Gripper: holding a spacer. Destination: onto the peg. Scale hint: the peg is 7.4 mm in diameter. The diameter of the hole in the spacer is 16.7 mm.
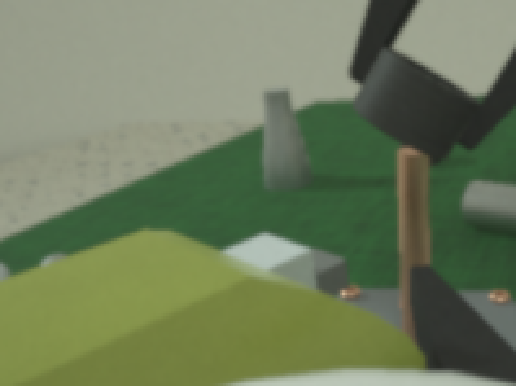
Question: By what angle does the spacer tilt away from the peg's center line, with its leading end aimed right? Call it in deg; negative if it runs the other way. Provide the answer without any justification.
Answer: -31
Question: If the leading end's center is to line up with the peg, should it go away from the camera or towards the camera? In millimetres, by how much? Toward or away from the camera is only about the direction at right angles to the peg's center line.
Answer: Unclear from this view: somewhere between 1.0 mm away and 12.0 mm away. I'd look again from closer, or from another side.
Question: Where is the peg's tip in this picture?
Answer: (413, 150)
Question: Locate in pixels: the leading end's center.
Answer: (399, 130)
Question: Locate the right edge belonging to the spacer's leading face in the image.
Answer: (446, 156)
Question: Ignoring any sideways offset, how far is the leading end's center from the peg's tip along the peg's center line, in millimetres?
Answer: 6.3 mm
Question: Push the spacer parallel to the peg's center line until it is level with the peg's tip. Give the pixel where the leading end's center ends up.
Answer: (400, 157)
